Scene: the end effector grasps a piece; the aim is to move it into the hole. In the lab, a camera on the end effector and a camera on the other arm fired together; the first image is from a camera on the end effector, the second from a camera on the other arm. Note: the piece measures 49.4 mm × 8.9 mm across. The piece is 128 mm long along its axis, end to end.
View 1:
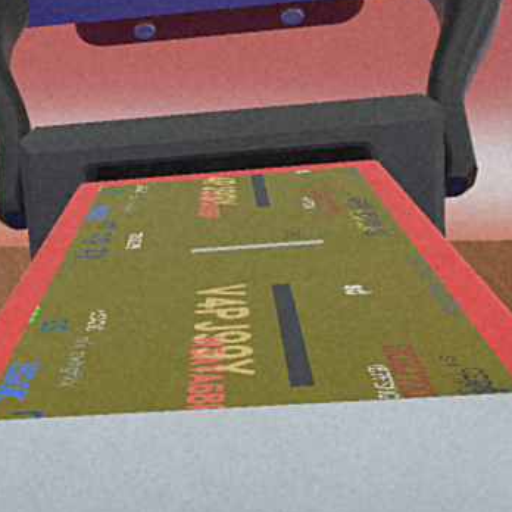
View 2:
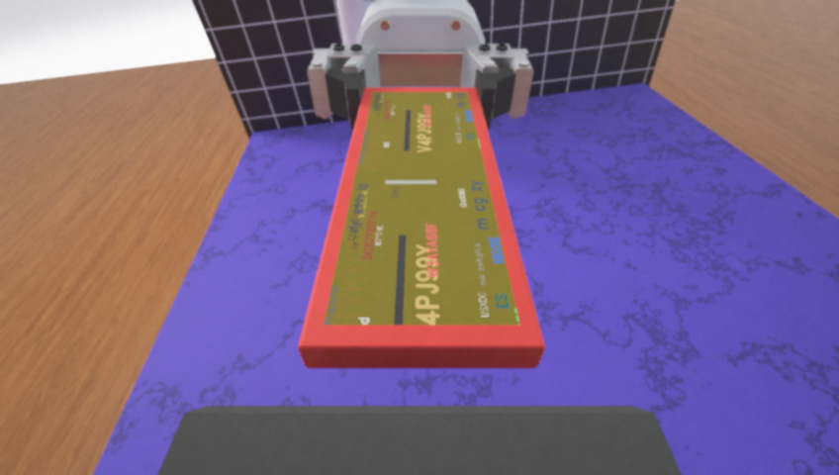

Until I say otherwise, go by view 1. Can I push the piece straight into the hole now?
Yes. It's lined up and straight, so slide it straight in.
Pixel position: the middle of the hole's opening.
(226, 184)
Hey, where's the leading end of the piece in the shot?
(227, 198)
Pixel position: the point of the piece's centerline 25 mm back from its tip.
(229, 229)
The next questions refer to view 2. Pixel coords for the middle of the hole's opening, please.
(421, 425)
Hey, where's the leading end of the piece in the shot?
(421, 358)
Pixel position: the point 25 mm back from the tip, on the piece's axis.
(421, 268)
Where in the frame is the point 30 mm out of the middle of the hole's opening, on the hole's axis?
(421, 294)
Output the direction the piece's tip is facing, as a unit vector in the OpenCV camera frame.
[0.00, 0.68, -0.73]
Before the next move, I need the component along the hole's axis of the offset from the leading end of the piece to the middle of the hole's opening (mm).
13.3
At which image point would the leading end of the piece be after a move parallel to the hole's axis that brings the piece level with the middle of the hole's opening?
(421, 425)
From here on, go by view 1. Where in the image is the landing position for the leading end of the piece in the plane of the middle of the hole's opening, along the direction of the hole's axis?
(226, 184)
